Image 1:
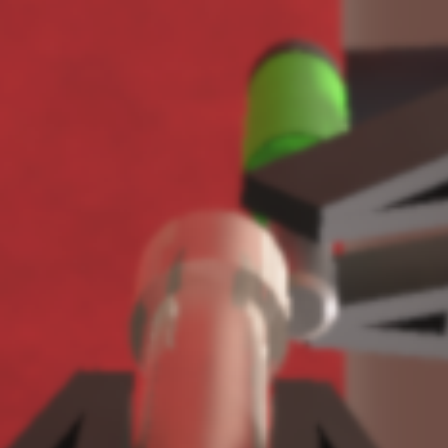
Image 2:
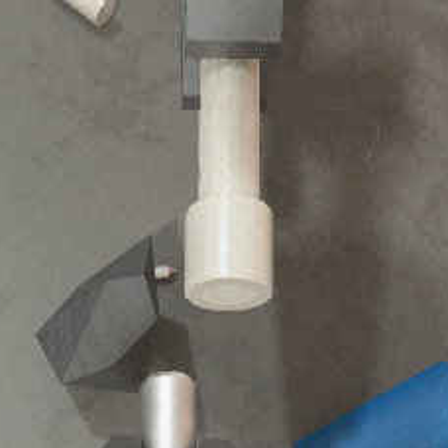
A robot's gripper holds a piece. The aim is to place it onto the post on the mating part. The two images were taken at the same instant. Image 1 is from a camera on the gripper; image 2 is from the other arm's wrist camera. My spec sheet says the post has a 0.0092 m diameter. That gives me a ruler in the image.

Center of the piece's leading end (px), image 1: (212, 280)
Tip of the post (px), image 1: (299, 311)
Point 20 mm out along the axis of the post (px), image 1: (301, 376)
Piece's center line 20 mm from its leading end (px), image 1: (207, 349)
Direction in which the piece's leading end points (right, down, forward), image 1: [0.04, -0.44, 0.90]
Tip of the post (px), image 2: (169, 377)
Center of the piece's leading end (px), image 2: (228, 295)
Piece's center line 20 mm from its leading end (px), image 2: (229, 197)
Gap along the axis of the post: 20 mm
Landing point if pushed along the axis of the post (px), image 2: (228, 396)
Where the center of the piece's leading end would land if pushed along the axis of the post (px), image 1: (218, 222)

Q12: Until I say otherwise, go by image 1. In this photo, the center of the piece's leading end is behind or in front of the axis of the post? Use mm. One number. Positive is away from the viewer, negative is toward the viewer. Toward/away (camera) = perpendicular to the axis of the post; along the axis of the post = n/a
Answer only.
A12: -11

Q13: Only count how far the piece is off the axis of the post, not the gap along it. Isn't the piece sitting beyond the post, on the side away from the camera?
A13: No

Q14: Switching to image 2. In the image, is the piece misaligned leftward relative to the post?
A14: No

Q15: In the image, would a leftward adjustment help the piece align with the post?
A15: Yes
